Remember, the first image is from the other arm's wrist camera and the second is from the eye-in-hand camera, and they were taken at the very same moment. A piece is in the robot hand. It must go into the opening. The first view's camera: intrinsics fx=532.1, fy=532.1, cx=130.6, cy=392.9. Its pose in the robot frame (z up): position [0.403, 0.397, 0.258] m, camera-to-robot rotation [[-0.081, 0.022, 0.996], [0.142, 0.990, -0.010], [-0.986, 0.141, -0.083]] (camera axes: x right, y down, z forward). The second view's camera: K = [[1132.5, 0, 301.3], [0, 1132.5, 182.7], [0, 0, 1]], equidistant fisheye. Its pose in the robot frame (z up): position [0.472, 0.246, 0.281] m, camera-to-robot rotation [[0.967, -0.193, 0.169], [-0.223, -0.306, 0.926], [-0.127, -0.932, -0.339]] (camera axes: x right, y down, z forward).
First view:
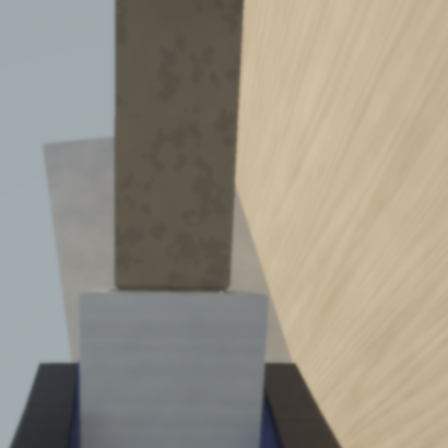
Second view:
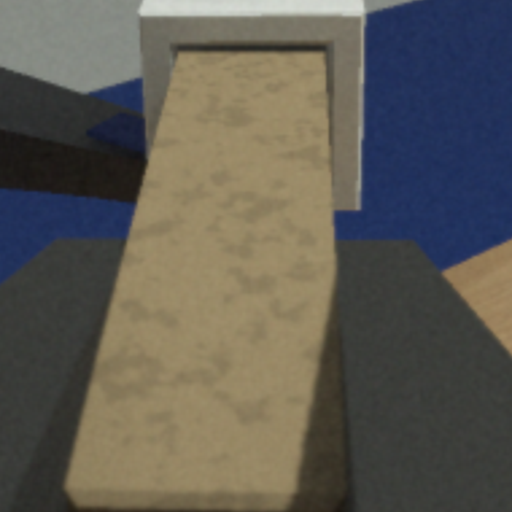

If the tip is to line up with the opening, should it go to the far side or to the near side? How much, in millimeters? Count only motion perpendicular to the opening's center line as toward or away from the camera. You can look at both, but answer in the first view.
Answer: 0.0 mm
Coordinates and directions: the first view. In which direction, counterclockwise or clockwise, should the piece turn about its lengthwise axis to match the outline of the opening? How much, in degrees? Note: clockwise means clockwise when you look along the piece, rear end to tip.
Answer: 0 degrees
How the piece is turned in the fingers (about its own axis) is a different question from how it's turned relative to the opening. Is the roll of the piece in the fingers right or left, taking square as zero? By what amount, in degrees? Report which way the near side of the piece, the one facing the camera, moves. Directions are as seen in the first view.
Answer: 0 degrees
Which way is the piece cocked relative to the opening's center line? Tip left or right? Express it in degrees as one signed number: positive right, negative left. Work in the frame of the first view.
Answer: 0
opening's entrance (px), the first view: (168, 290)
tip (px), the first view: (168, 289)
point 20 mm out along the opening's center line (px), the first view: (171, 163)
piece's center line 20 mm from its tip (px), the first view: (171, 162)
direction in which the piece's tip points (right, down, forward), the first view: [-0.01, 0.98, 0.22]
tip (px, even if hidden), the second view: (252, 116)
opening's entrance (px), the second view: (252, 116)
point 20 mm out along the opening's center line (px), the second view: (245, 191)
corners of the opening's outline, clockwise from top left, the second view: (175, 47), (327, 46), (326, 181), (182, 181)
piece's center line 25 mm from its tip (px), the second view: (243, 214)
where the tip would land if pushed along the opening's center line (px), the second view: (252, 116)
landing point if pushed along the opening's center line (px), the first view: (168, 290)
